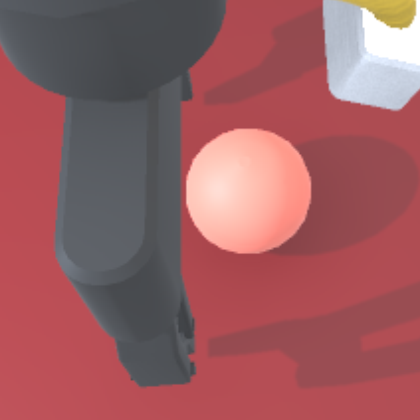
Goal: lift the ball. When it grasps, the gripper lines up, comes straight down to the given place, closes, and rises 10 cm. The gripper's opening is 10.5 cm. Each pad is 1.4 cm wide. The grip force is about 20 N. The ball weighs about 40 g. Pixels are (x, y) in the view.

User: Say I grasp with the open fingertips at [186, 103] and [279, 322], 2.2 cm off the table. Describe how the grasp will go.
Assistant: It's held firmly, and lifts cleanly.
